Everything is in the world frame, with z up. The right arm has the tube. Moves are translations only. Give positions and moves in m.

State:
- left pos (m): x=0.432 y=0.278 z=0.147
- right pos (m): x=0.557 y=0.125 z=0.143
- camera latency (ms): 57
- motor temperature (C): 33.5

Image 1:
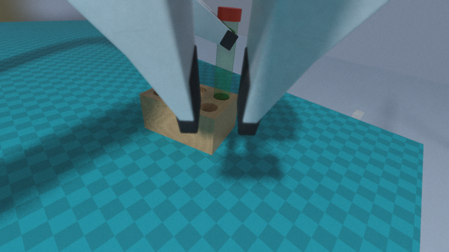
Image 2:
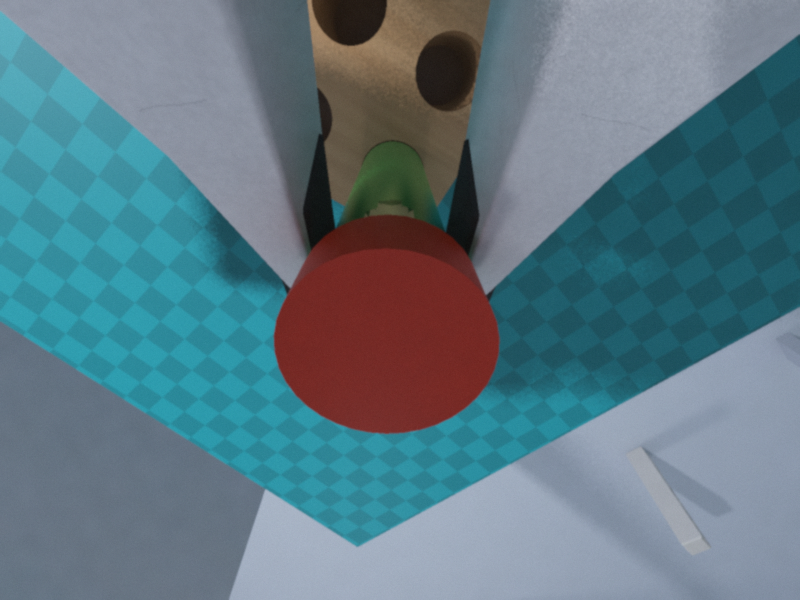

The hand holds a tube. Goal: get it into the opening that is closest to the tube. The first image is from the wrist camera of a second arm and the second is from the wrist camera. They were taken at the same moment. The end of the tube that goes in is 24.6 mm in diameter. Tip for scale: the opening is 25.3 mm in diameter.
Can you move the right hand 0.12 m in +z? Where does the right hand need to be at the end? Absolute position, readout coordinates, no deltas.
x=0.557 y=0.125 z=0.263
